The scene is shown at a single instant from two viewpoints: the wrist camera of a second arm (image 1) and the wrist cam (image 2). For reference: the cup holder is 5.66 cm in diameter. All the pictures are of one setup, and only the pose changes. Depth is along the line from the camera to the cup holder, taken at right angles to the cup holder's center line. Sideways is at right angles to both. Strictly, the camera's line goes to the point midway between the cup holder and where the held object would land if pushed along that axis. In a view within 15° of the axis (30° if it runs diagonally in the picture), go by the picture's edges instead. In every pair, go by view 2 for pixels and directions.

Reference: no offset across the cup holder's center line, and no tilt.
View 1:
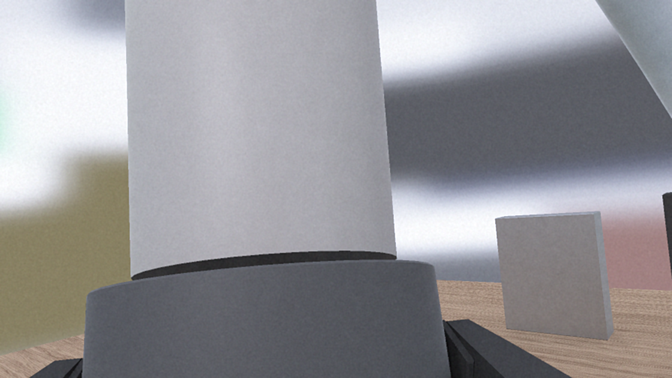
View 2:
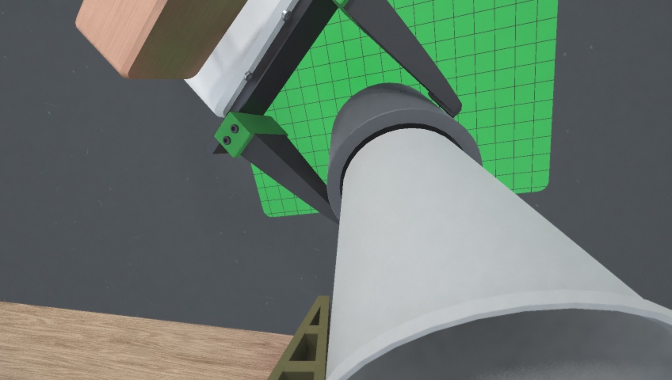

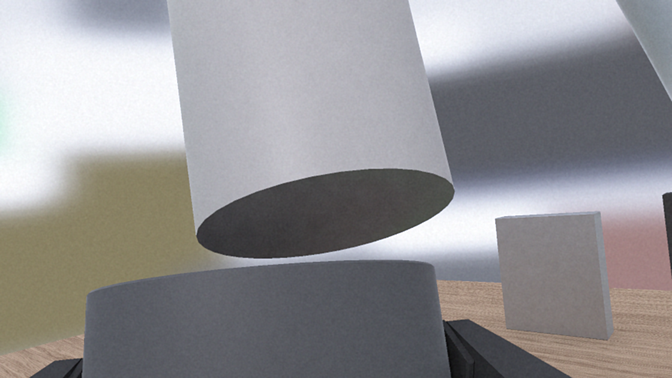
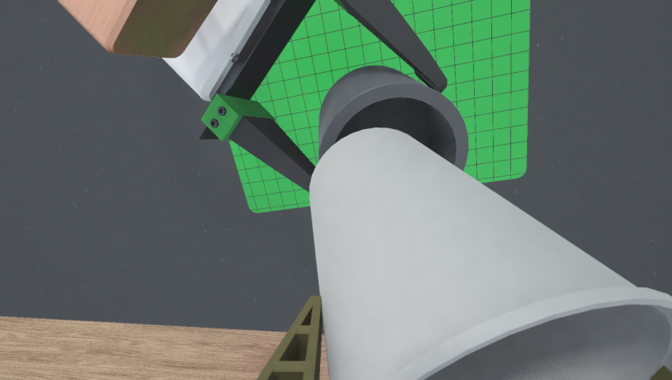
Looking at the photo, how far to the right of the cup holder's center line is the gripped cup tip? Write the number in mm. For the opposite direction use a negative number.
-13.3
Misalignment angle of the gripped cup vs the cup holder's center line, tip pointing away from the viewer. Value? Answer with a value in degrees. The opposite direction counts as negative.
-4
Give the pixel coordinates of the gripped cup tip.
(372, 189)

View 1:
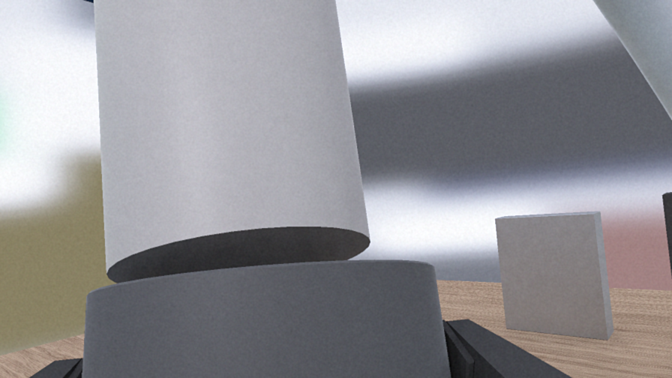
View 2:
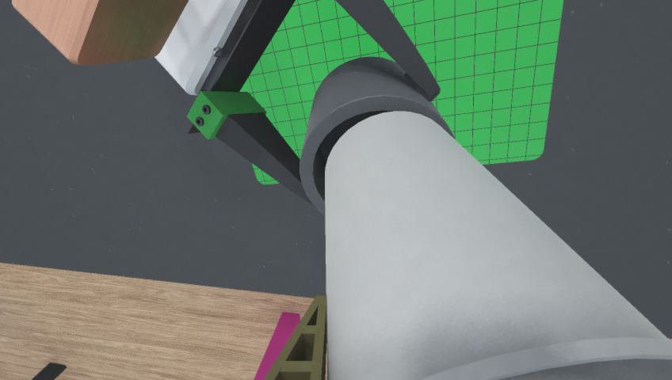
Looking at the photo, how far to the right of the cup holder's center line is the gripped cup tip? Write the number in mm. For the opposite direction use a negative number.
4.7
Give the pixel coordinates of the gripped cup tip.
(389, 173)

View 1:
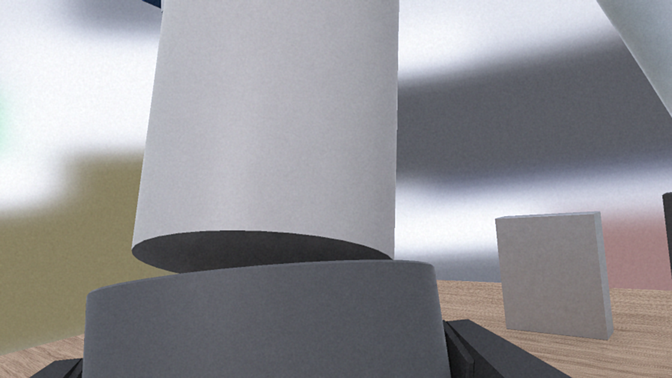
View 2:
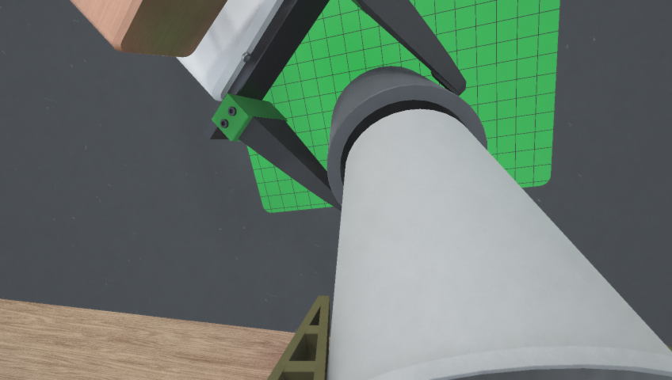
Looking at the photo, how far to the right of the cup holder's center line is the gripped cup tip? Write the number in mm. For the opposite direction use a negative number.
0.7
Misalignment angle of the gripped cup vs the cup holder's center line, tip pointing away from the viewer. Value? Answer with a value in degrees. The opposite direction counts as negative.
-7
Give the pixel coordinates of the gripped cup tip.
(409, 171)

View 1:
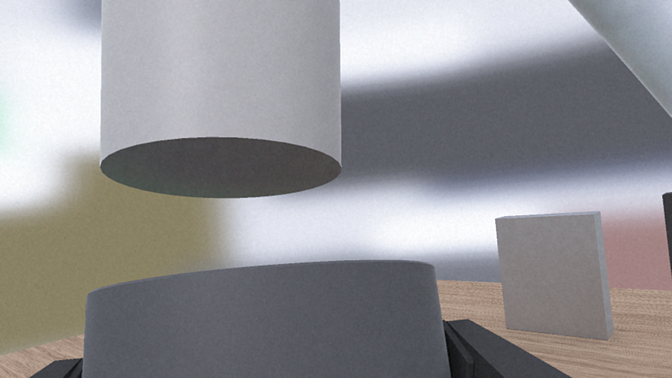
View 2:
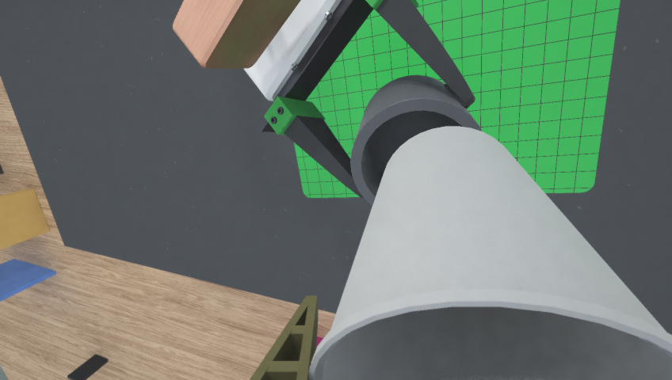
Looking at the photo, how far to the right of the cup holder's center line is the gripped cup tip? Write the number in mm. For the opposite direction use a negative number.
10.8
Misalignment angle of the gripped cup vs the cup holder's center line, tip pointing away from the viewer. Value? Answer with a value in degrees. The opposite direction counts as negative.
2
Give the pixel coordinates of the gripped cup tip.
(445, 188)

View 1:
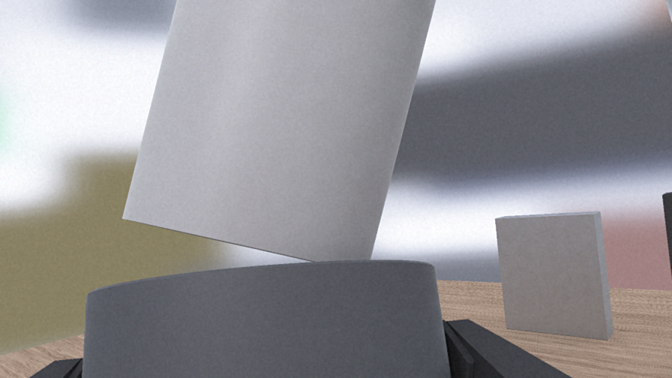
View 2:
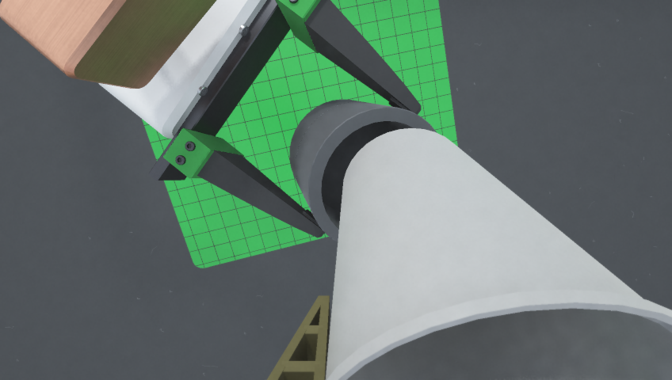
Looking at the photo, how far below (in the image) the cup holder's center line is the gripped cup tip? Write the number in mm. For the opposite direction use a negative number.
-4.2
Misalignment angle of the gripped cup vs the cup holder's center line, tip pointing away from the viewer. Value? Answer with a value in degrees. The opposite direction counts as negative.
8
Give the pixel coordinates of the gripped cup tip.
(404, 189)
